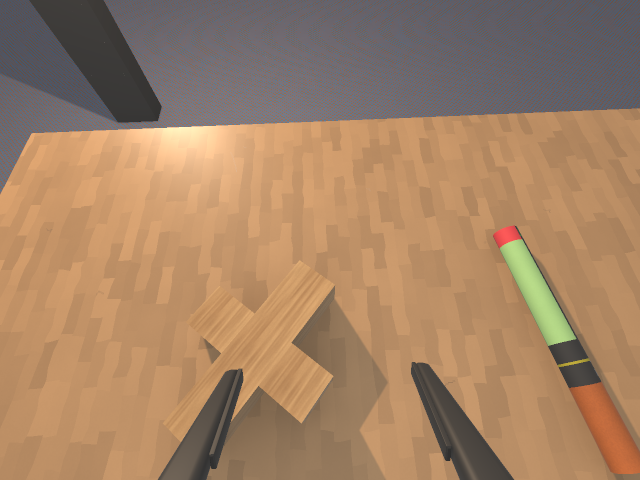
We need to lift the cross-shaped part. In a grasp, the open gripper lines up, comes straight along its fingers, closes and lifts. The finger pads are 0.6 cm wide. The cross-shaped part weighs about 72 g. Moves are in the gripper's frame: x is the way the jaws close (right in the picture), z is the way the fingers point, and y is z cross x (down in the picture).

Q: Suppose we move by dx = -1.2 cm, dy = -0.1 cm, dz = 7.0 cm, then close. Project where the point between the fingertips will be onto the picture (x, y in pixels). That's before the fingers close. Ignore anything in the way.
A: [304, 293]

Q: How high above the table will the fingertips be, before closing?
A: 1.6 cm

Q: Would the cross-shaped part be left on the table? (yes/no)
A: yes

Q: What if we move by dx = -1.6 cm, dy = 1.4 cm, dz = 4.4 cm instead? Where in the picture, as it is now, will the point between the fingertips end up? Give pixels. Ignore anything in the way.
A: [297, 340]

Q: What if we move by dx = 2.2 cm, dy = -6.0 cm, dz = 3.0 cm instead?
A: [370, 211]

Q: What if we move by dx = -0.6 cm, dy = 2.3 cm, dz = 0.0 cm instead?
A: [315, 414]

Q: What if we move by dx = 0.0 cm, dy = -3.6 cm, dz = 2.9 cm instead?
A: [322, 264]

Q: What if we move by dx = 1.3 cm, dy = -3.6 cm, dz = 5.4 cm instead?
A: [346, 246]

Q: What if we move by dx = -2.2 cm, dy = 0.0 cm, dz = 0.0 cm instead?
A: [275, 372]

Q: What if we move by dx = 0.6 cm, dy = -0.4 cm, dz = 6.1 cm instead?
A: [333, 293]
